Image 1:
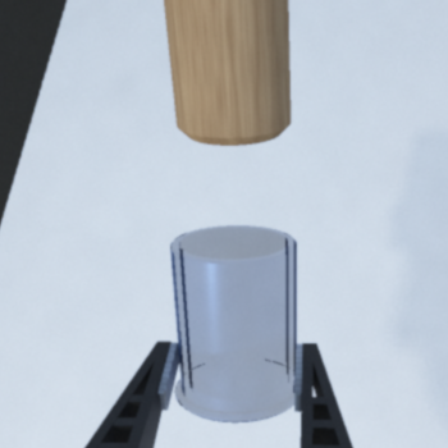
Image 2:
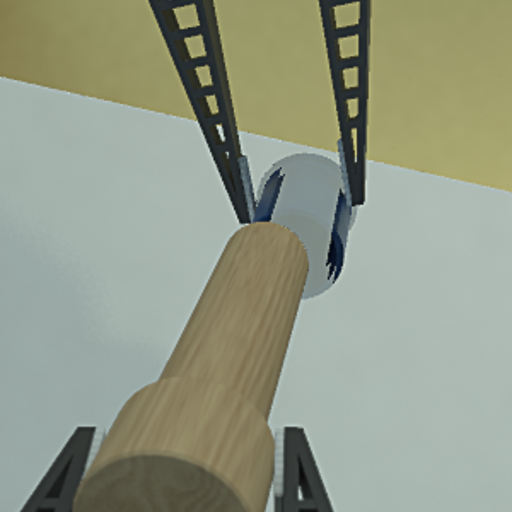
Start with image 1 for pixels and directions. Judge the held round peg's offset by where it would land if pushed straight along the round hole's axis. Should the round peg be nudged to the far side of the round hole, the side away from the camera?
Yes
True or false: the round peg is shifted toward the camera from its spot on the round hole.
True
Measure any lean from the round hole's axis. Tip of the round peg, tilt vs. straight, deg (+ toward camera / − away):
-5°
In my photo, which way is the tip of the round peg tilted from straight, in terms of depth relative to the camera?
Away from the camera
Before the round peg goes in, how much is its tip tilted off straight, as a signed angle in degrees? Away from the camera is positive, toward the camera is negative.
+5°
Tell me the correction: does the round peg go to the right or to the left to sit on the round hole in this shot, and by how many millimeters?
To the left, 1.0 millimeters
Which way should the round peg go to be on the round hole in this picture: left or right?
left
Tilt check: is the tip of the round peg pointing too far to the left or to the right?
right
